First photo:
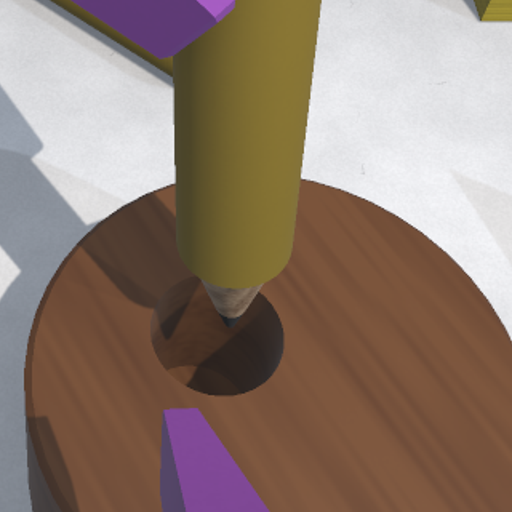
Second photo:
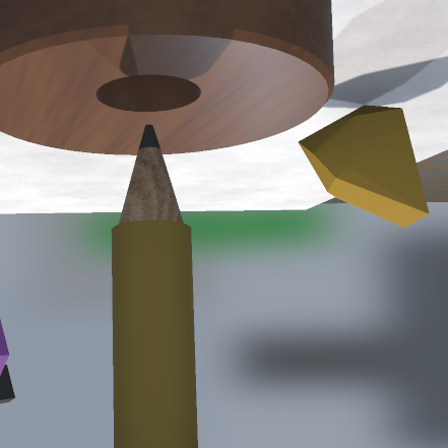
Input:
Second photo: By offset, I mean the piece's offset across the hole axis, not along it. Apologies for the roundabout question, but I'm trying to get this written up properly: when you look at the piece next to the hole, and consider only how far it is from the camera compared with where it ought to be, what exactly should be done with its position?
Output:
Move it closer to the camera
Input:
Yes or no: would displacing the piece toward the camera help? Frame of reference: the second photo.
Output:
Yes
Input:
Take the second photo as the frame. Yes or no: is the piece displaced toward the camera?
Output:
No
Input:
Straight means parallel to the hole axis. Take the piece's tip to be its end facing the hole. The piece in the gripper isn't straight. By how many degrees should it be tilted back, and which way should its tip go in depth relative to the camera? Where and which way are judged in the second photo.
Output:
7°, tip toward the camera
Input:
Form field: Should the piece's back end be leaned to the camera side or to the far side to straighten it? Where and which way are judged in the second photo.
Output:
The back end should be leaned 7° to the far side.
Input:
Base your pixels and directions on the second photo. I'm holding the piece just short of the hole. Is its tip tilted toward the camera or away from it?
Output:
Away from the camera.
